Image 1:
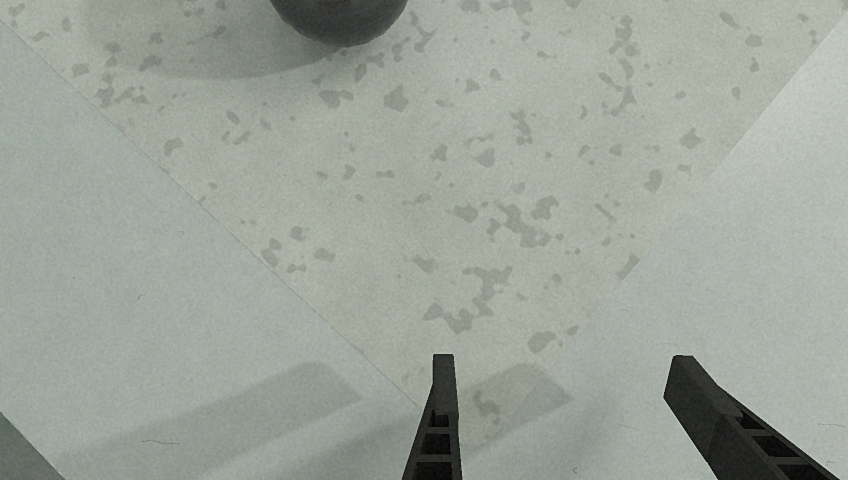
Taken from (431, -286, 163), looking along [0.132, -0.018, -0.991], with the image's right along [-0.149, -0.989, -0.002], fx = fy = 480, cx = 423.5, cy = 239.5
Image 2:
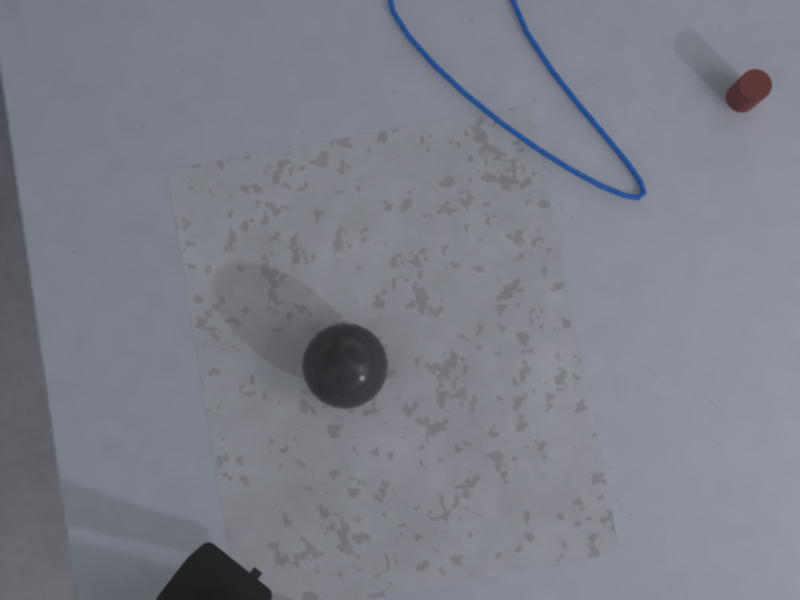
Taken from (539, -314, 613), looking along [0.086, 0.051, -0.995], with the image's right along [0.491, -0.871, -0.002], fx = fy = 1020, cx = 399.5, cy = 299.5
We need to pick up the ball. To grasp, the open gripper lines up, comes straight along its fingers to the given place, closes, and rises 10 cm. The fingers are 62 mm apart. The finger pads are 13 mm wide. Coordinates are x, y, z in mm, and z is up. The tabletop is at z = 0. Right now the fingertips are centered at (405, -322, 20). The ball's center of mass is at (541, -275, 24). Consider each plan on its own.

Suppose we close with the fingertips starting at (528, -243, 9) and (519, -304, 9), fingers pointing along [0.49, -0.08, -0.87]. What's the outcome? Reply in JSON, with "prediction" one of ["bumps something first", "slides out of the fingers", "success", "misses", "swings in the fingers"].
{"prediction": "slides out of the fingers"}

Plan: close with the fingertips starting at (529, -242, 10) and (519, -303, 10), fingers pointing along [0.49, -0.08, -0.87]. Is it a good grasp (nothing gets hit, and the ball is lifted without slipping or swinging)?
No.

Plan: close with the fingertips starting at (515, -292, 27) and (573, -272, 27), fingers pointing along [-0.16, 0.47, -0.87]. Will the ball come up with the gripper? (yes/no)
yes

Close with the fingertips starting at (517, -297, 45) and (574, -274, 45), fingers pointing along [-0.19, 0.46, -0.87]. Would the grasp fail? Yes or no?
Yes

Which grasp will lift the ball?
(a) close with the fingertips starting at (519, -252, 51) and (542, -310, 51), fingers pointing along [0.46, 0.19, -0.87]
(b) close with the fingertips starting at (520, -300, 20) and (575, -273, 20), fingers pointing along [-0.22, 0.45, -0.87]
(b)

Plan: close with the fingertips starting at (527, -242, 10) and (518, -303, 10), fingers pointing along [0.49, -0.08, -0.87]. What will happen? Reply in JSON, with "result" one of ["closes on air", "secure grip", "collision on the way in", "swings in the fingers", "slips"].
{"result": "slips"}

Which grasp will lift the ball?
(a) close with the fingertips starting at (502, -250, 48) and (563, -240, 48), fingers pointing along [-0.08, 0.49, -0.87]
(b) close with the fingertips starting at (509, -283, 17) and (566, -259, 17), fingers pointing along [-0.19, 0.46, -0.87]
(b)

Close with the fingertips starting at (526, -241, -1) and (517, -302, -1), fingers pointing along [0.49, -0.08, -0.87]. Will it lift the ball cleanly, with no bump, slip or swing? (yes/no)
no
